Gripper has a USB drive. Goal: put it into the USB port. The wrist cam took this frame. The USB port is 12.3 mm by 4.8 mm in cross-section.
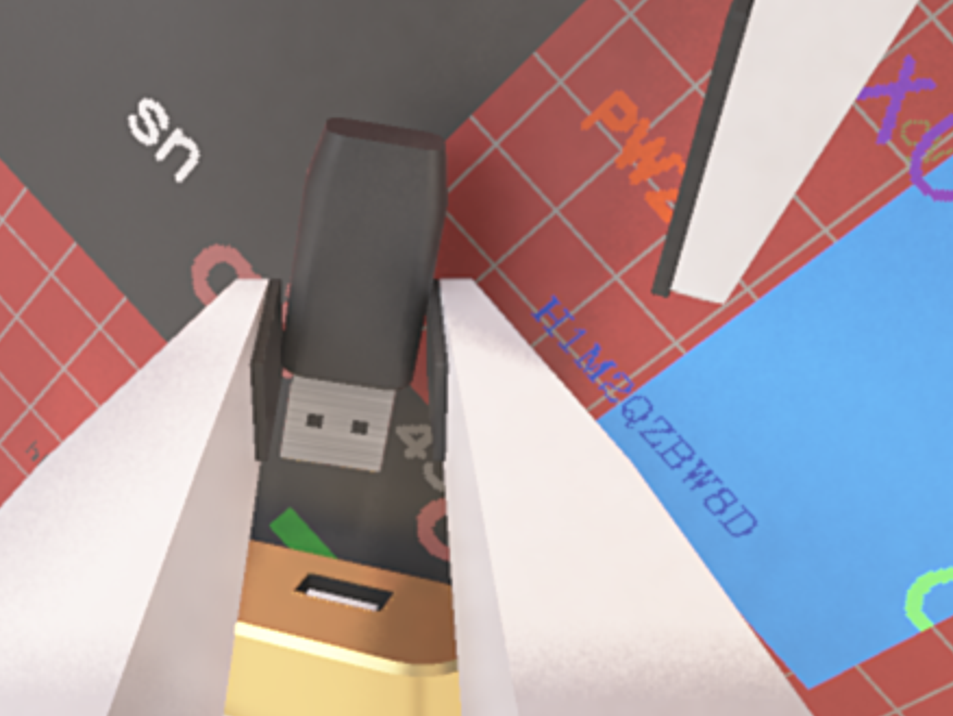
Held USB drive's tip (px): [331, 456]
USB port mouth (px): [343, 591]
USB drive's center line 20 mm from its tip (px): [356, 304]
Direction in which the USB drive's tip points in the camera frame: [-0.17, 0.89, 0.42]
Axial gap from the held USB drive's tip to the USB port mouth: 21.2 mm
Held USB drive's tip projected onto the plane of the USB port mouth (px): [333, 605]
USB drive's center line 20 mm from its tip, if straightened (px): [328, 298]

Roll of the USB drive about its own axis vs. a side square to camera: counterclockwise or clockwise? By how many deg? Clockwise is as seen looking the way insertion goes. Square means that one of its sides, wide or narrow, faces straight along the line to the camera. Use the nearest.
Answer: 2° counterclockwise

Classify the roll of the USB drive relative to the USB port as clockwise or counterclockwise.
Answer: Counterclockwise

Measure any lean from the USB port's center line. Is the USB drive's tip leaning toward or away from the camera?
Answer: It's leaning away from the camera.

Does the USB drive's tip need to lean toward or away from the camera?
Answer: It needs to lean toward the camera.

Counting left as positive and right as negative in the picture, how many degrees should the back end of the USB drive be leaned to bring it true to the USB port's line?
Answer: 9°

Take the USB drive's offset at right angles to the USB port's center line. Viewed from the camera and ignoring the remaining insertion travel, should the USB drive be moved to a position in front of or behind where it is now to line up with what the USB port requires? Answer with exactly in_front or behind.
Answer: behind

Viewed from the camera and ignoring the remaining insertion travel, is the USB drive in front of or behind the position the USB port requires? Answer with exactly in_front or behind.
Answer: in_front
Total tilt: 10°
